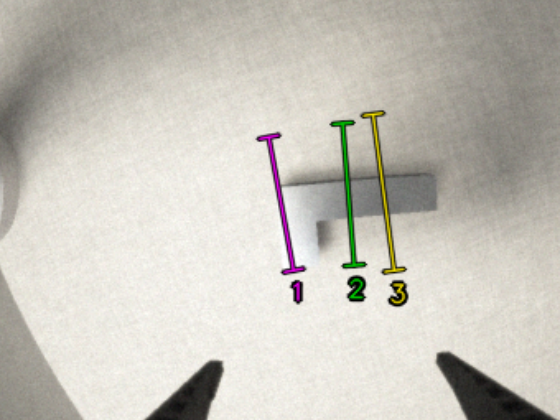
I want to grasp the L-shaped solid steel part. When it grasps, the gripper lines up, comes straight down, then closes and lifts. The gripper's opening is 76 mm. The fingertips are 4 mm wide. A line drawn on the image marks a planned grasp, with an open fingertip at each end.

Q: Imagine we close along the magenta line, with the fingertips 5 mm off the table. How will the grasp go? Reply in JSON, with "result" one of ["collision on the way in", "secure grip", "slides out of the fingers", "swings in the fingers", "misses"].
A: {"result": "slides out of the fingers"}
